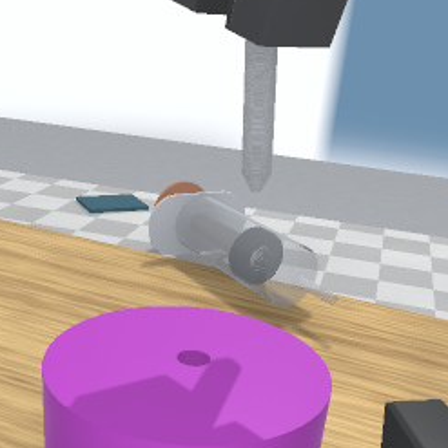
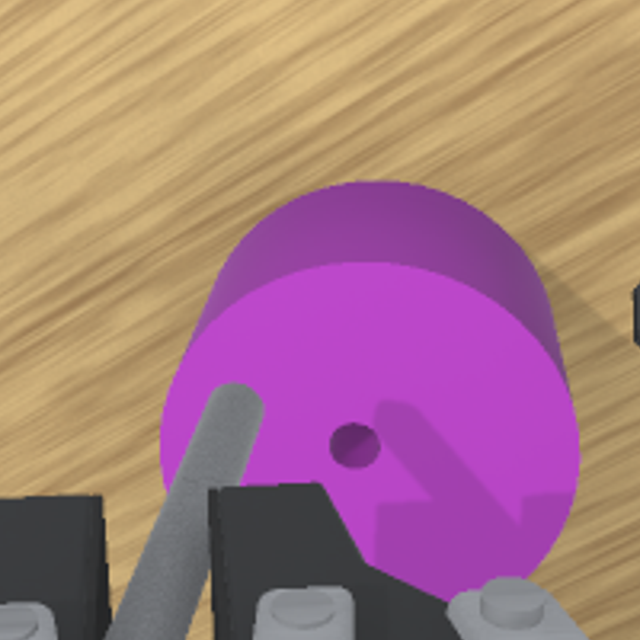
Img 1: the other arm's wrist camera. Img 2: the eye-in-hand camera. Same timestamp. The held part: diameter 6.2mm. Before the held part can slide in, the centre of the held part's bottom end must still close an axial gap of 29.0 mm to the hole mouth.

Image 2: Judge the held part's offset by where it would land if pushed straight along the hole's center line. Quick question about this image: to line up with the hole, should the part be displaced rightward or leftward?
It should be displaced rightward.
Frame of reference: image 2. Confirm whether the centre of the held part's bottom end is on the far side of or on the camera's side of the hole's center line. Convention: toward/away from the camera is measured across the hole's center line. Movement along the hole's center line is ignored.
Camera's side
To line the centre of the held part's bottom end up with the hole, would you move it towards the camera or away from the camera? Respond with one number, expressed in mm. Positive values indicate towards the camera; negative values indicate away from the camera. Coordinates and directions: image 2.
-18.0
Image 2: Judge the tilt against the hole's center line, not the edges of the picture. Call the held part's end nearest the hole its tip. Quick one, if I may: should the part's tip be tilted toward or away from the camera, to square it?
Away
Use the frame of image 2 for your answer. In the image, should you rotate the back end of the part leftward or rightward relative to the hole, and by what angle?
Rightward, 3°
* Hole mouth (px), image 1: (193, 358)
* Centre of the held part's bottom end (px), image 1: (255, 191)
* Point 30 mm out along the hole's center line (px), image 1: (206, 210)
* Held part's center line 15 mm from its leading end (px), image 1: (258, 114)
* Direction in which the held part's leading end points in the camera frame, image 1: [0.00, 0.89, 0.46]
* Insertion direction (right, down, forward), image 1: [-0.08, 0.88, 0.47]
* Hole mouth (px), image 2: (354, 446)
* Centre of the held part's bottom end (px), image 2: (242, 392)
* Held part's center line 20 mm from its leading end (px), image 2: (205, 487)
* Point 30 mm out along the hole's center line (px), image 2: (341, 563)
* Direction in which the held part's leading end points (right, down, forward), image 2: [0.18, -0.45, 0.87]
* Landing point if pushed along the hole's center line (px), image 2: (270, 300)
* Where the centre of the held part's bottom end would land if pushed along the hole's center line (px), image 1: (240, 319)
